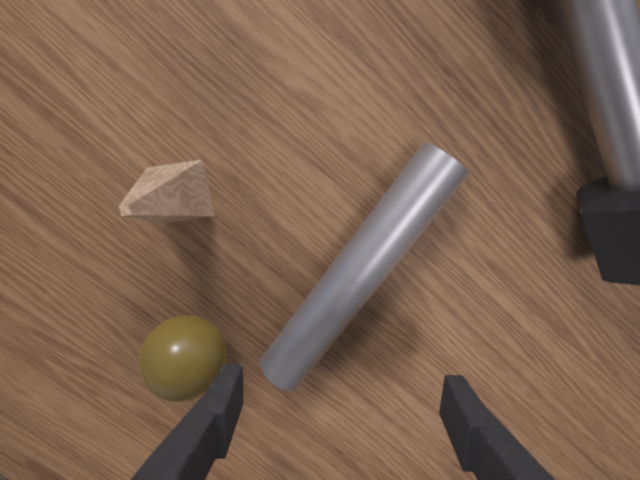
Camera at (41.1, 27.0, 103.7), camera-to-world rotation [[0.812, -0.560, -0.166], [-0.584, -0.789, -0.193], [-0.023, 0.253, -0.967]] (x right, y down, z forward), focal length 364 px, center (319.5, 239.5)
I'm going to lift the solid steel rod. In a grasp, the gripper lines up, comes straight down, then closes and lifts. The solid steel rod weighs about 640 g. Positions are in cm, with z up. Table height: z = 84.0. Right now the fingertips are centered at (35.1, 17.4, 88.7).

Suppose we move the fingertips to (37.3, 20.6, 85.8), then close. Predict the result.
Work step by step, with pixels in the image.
Open fingertips: (251, 284) and (429, 292)
Their height above the table: 1.8 cm
Way in: clear.
The fingers overlap it by 0.9 cm from their tips.
They meet a corner or a slope.
That's too steep for friction to hold.
Answer: It slips out of the fingers as they lift.

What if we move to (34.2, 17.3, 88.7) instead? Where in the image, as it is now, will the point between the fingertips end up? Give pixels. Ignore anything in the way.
(328, 400)

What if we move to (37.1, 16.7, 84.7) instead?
(375, 335)

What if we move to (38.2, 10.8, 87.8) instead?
(464, 439)

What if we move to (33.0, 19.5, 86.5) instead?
(286, 352)

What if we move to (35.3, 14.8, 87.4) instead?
(373, 405)

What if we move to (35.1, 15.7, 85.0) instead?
(356, 368)
